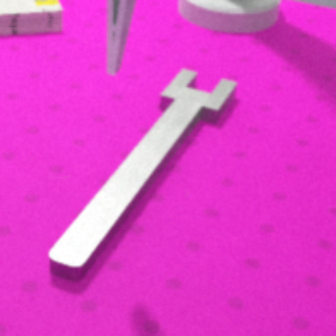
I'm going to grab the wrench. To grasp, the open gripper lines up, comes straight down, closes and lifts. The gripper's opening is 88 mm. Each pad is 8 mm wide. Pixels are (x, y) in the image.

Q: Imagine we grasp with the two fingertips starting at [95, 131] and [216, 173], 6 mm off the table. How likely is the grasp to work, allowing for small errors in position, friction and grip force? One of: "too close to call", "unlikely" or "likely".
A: likely
